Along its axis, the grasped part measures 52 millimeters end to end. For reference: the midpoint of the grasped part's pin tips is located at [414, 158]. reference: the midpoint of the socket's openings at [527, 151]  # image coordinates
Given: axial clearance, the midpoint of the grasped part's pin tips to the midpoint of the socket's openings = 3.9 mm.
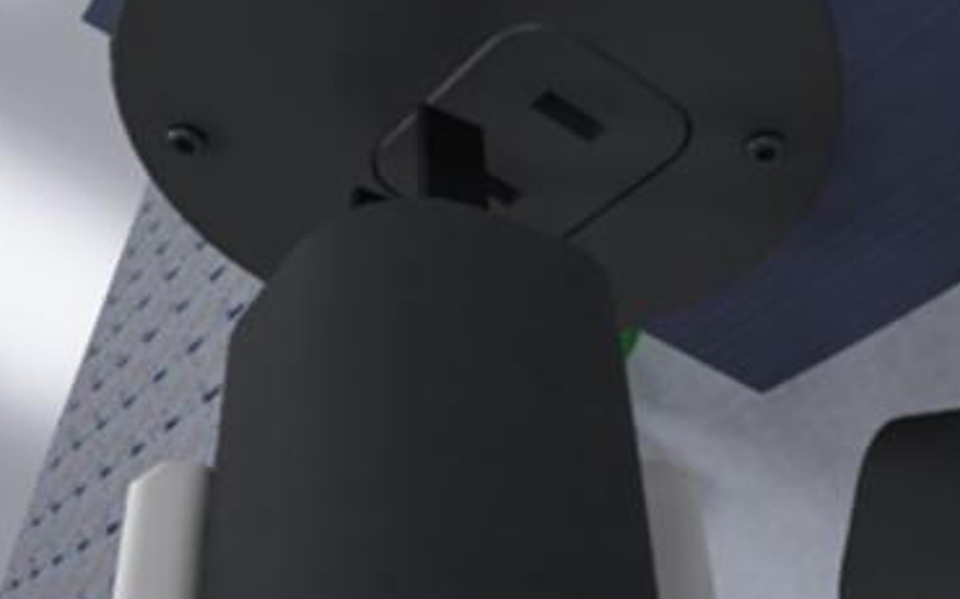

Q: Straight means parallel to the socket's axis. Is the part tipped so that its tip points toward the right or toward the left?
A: Its tip points toward the left.
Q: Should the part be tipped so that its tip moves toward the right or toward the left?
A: Its tip should move toward the right.
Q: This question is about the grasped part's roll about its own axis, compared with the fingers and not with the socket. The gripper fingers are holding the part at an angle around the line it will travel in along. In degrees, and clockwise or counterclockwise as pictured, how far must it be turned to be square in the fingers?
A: 30 degrees, counterclockwise
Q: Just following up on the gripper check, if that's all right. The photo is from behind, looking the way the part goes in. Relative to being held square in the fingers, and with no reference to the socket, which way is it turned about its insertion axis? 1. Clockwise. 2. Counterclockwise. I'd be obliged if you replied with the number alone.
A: 1
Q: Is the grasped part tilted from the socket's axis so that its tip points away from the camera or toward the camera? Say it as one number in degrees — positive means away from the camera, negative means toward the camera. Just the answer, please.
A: 1
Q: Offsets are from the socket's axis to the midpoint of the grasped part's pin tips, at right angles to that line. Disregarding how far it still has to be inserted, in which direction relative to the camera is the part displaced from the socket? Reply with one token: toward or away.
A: toward
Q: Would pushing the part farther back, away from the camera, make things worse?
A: No
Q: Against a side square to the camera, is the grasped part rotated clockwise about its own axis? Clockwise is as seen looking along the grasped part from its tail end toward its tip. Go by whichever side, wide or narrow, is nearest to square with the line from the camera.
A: yes
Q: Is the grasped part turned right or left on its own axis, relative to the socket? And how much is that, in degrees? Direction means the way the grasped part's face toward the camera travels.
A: left, 4°
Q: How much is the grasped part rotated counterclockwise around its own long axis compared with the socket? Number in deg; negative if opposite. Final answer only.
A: 4
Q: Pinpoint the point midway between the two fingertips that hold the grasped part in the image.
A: [414, 476]
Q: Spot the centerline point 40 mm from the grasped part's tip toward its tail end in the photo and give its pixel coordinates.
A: [420, 553]
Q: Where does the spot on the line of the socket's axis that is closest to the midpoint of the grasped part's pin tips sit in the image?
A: [525, 180]
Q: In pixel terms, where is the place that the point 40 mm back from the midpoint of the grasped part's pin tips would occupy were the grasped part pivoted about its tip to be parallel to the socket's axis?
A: [346, 552]
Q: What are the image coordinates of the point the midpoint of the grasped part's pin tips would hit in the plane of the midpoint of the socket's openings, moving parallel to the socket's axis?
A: [419, 129]
